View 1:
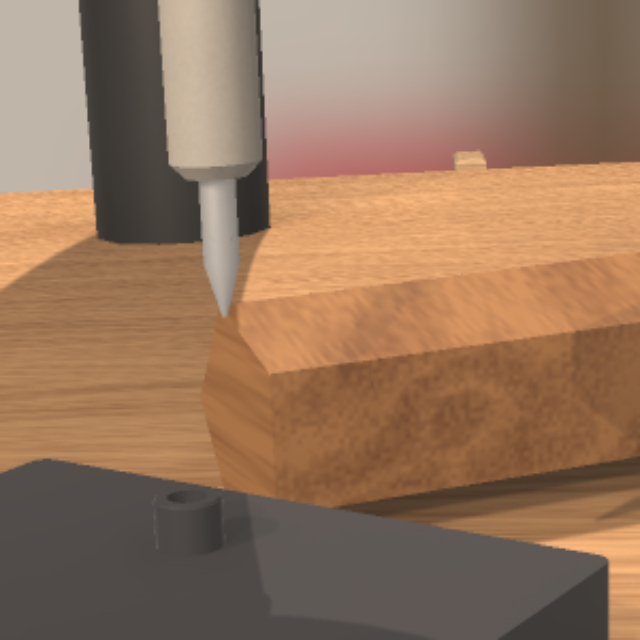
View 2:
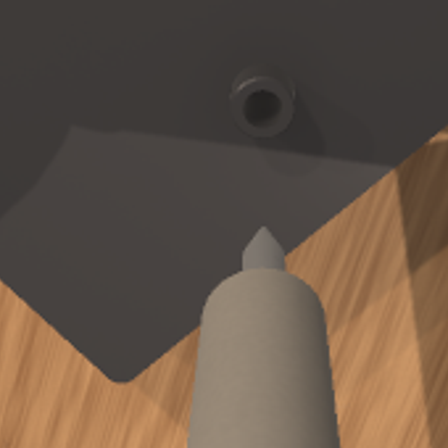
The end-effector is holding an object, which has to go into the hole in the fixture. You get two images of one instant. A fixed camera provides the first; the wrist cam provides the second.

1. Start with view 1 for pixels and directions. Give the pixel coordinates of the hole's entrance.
x=187, y=496
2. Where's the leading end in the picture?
x=224, y=316
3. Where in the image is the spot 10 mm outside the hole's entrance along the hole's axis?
x=182, y=426
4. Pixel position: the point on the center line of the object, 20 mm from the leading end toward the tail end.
x=216, y=165
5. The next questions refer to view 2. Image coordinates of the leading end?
x=263, y=229
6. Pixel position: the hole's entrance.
x=263, y=109
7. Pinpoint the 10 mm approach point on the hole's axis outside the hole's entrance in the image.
x=262, y=134
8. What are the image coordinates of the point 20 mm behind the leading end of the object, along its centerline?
x=263, y=320
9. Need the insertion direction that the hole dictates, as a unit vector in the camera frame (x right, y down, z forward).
[0.00, -0.28, 0.96]
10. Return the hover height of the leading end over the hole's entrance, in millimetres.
25 mm
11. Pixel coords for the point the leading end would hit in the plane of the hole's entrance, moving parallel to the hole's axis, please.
x=263, y=152
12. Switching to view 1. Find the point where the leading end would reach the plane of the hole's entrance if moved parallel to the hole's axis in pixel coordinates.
x=235, y=491
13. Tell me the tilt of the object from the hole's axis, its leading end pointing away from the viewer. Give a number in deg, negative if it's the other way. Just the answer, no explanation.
0
